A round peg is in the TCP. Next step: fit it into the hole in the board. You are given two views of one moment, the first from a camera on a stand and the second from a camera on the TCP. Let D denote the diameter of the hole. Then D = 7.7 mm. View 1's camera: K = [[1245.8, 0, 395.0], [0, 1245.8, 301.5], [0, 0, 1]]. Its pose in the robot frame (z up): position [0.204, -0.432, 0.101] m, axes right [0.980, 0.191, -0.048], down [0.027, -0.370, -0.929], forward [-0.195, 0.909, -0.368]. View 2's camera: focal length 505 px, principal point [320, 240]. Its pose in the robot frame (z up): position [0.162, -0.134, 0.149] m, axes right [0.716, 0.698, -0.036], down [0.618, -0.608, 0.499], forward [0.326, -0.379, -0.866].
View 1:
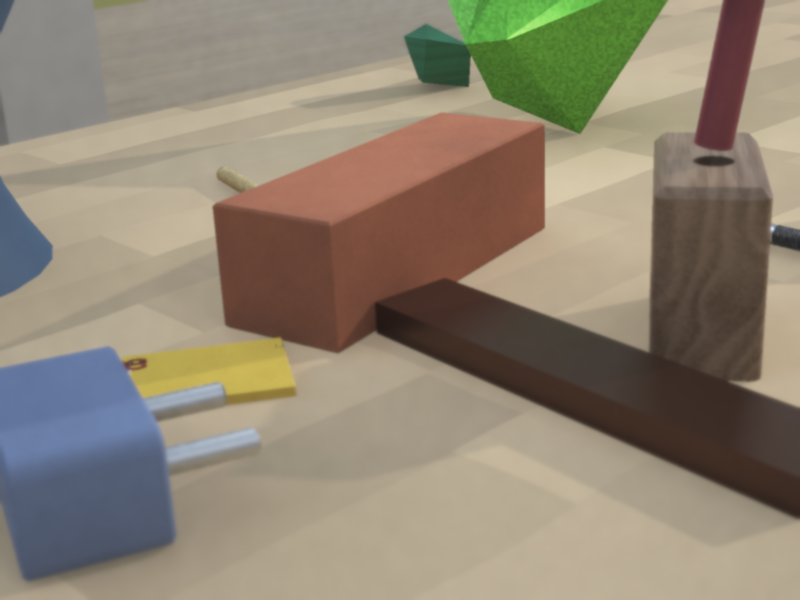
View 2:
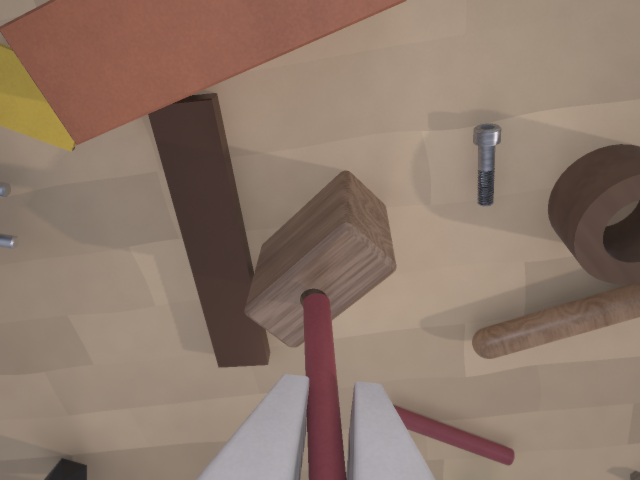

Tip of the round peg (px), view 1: [713, 144]
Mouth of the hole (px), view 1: [713, 161]
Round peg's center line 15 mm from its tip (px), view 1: [729, 66]
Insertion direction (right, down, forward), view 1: [0.05, 0.93, 0.37]
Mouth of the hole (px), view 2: [313, 300]
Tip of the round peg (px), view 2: [316, 303]
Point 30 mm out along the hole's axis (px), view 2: [307, 380]
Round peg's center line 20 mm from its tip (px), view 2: [320, 362]
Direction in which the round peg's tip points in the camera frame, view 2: [-0.05, -0.61, 0.79]
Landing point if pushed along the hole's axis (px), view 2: [316, 296]
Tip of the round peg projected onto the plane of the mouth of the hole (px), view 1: [712, 159]

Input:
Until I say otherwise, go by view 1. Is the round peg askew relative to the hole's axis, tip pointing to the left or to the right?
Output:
Left

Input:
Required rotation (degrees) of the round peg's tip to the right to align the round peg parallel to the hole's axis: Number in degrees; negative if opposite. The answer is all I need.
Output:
8.8

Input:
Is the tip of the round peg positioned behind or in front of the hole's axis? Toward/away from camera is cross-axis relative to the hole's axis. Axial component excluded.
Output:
Behind

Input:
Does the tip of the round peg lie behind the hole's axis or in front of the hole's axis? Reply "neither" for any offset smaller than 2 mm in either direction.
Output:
neither

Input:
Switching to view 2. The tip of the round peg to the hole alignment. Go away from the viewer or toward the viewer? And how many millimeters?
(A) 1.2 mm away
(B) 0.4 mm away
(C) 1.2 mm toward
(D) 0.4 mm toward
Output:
A
